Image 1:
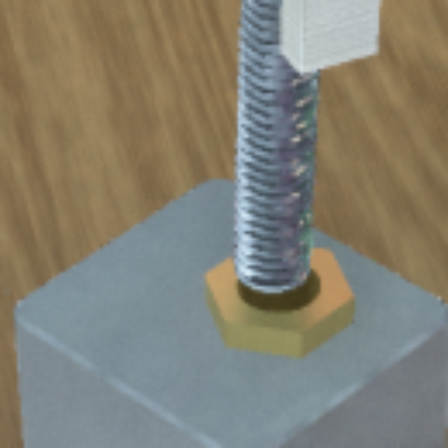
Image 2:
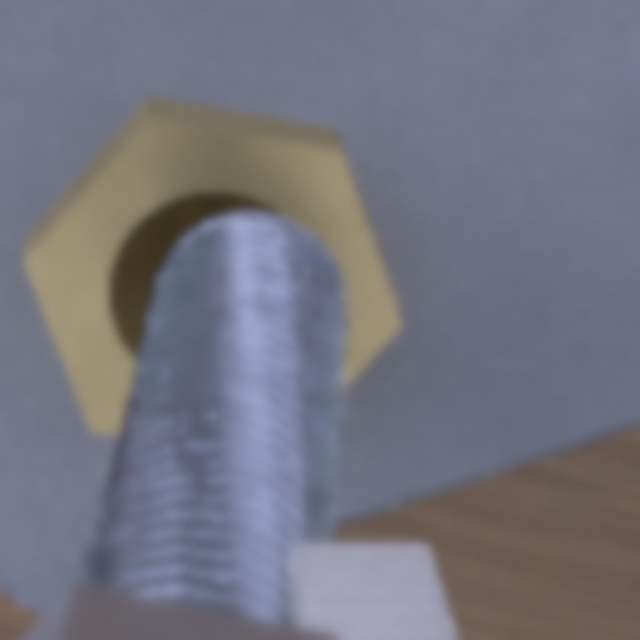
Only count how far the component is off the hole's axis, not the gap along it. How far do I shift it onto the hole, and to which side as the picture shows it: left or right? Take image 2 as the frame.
2.3 mm to the left

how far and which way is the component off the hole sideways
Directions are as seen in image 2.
2.3 mm right

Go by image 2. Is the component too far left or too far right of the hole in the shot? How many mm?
Right, 2.3 mm

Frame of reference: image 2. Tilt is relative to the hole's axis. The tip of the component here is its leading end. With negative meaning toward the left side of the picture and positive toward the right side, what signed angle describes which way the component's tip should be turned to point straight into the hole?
-5.2°
